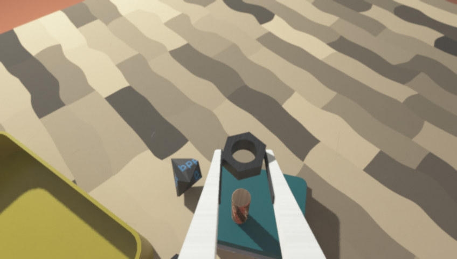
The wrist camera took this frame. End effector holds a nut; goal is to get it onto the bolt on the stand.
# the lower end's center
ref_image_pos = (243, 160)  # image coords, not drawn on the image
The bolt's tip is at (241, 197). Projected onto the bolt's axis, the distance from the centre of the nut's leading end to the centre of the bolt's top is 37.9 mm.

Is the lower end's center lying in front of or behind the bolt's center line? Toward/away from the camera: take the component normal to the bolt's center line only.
behind
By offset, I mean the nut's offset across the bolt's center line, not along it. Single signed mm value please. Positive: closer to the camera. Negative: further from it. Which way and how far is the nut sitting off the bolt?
-5.8
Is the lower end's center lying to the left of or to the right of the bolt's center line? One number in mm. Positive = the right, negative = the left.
-0.6
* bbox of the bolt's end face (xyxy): [232, 188, 250, 206]
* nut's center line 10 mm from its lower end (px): (244, 150)
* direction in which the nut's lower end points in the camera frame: [0.00, 0.57, 0.82]
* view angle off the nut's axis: 27 degrees
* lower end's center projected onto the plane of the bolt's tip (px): (241, 188)
